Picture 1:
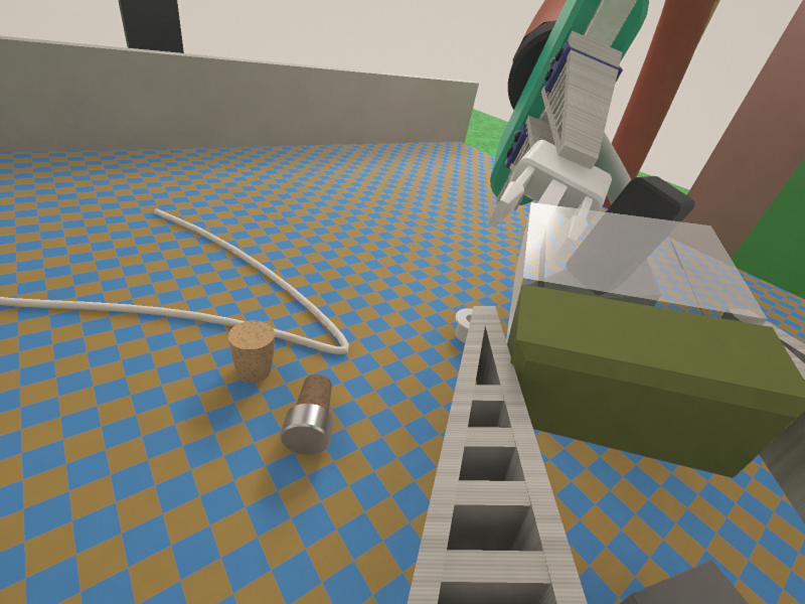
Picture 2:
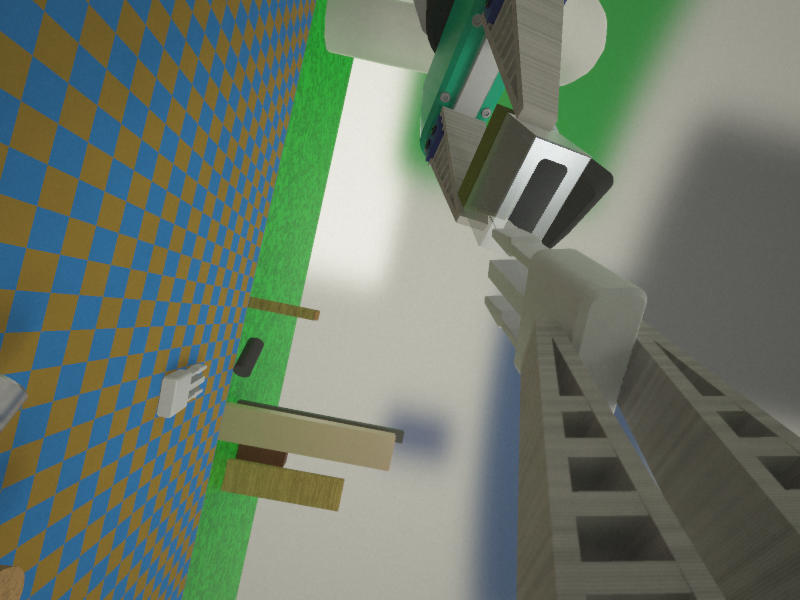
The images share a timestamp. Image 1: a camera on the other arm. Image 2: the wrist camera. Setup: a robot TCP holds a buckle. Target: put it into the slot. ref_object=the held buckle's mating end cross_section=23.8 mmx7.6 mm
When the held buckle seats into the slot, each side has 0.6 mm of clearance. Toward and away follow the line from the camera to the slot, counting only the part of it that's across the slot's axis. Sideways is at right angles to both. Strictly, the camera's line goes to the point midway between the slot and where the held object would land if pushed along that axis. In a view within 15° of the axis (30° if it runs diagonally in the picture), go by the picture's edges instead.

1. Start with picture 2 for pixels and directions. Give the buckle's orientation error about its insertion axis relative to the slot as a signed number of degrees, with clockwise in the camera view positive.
-17°
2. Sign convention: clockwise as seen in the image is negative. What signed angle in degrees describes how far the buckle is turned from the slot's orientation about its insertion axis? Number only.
17
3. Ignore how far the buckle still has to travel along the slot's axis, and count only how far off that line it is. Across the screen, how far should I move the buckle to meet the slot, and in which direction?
15.2 mm to the right
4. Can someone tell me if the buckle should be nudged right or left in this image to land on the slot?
It should be nudged right.
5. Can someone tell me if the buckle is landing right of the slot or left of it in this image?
It's landing left of it.
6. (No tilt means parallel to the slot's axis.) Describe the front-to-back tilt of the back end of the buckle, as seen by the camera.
Leaning toward the camera
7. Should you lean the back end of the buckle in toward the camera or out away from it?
away
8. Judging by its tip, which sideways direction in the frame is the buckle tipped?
Left
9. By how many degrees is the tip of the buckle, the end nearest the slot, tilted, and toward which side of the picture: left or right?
9° to the left
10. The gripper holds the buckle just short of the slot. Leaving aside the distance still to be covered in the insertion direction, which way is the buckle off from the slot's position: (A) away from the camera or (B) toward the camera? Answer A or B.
A
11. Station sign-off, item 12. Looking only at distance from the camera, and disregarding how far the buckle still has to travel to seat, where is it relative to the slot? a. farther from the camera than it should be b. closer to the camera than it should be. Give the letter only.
a
